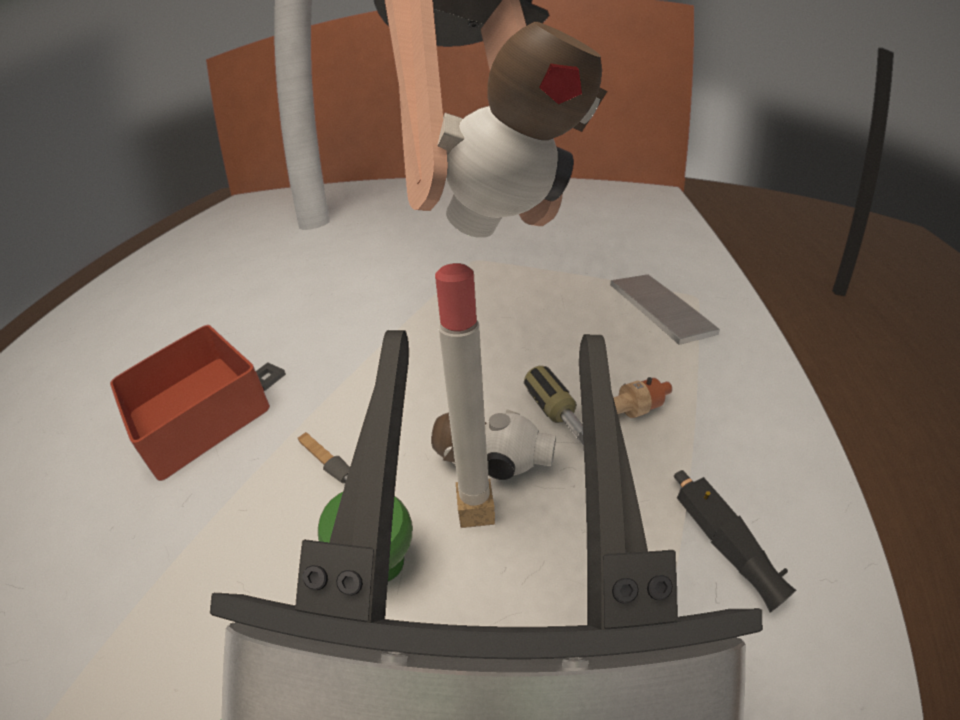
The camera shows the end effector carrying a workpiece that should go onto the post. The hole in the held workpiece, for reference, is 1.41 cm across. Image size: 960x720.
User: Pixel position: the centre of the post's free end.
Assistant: (454, 268)

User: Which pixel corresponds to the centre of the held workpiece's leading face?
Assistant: (470, 220)

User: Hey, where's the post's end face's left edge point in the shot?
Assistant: (439, 270)

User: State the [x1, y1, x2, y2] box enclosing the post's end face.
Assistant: [439, 263, 468, 275]

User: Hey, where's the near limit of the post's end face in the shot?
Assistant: (454, 275)

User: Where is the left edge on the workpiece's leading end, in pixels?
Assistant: (445, 213)

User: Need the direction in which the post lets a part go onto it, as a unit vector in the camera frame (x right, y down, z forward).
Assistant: [0.05, 0.81, 0.59]

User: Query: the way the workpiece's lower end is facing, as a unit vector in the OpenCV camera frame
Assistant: [-0.39, 0.56, 0.73]

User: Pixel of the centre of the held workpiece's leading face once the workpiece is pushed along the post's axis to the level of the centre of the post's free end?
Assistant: (472, 261)

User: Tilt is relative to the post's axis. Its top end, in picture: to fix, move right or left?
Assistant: left

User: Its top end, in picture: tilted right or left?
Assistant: right

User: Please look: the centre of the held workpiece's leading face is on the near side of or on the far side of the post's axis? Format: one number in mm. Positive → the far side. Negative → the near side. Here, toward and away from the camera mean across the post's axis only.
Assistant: +5.3

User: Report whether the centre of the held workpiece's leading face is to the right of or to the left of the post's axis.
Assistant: right

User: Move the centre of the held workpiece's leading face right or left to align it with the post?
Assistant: left

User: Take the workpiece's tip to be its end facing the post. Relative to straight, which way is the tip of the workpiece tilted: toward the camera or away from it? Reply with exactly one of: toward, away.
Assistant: away

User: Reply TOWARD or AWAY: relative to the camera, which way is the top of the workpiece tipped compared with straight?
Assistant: TOWARD
